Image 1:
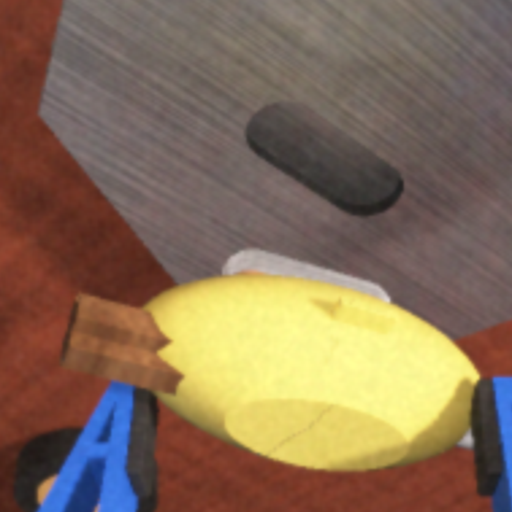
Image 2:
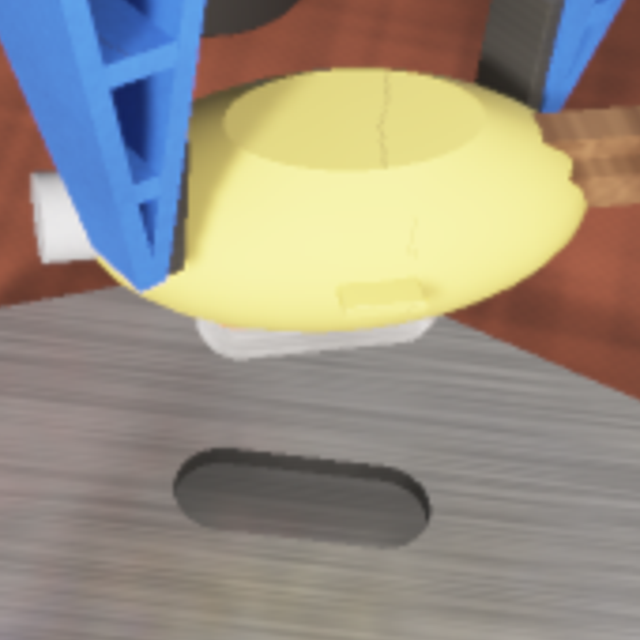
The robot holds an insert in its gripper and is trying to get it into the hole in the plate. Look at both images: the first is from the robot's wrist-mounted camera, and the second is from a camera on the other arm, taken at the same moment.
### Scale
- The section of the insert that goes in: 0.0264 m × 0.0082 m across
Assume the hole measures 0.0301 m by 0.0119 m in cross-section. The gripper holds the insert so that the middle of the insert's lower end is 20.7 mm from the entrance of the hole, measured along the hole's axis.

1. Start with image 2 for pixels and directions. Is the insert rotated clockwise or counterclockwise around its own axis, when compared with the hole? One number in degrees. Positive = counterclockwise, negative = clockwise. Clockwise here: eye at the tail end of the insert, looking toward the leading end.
+18.3
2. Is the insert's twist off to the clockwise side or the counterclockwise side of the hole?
counterclockwise
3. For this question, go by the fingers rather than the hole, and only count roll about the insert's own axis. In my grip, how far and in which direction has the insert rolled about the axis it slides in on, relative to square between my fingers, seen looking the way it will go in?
24.4° clockwise
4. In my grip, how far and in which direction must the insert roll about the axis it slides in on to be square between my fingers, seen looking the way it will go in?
24.4° counterclockwise
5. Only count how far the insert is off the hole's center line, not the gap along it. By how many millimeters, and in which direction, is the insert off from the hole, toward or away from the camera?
8.2 mm away from the camera
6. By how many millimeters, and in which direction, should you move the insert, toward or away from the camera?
8.2 mm toward the camera
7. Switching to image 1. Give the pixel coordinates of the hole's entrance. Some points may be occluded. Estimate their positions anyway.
[327, 161]
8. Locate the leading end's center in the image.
[307, 284]
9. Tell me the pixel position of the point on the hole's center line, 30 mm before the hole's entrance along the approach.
[349, 297]
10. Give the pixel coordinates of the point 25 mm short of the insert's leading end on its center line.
[317, 417]
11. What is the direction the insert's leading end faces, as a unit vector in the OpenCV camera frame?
[-0.06, -0.70, 0.71]
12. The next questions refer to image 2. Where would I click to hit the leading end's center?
[316, 323]
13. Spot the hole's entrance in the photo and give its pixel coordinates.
[302, 497]
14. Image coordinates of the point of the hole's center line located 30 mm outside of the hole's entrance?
[326, 321]
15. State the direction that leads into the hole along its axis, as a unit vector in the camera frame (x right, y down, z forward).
[-0.06, 0.53, 0.85]
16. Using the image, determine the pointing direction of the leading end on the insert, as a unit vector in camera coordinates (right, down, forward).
[-0.10, 0.53, 0.84]
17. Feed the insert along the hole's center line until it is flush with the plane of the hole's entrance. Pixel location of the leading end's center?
[300, 441]
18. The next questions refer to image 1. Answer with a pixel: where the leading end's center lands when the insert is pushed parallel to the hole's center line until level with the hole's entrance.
[296, 195]
